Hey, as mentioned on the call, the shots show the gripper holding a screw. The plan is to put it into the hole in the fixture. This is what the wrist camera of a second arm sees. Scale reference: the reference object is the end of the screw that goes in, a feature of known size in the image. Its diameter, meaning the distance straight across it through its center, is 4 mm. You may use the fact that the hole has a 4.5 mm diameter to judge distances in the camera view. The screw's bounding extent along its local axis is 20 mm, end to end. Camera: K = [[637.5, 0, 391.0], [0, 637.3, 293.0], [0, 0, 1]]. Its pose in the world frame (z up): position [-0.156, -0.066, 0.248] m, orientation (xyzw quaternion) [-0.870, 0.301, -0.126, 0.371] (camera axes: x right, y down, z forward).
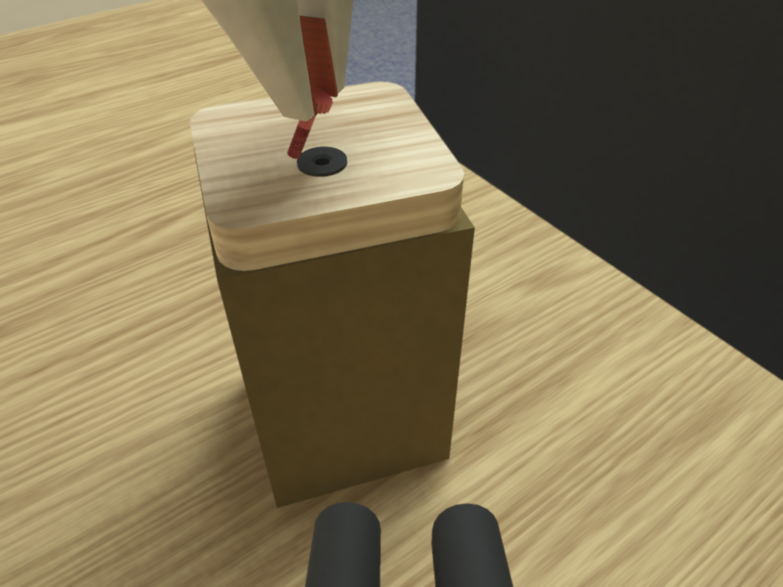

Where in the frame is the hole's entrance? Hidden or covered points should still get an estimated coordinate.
(322, 159)
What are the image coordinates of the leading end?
(293, 155)
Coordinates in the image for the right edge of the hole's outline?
(329, 159)
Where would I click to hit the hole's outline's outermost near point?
(322, 163)
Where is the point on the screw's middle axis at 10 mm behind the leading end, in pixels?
(304, 125)
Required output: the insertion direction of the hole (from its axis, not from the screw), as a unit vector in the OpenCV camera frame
[0.00, 0.72, 0.69]
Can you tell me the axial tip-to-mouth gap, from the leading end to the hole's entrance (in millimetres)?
4.9
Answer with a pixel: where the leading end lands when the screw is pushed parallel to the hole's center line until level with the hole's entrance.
(295, 169)
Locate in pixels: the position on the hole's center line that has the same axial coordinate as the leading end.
(320, 145)
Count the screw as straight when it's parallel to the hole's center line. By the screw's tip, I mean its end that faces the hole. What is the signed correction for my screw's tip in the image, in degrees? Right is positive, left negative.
24°
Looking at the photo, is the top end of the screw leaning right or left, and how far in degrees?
Right, 24°
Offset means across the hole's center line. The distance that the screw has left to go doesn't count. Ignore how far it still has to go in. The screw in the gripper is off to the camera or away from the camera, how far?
To the camera, 4.3 mm.
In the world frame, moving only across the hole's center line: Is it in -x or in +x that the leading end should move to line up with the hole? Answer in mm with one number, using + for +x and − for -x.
9.2
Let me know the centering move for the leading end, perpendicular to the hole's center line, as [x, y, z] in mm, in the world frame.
[9.2, -0.3, 0.0]
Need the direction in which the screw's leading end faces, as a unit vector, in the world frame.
[-0.34, 0.23, -0.91]
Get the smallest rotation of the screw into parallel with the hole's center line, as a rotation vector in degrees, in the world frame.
[-14, -20, 0]
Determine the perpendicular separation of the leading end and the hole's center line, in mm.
9.2
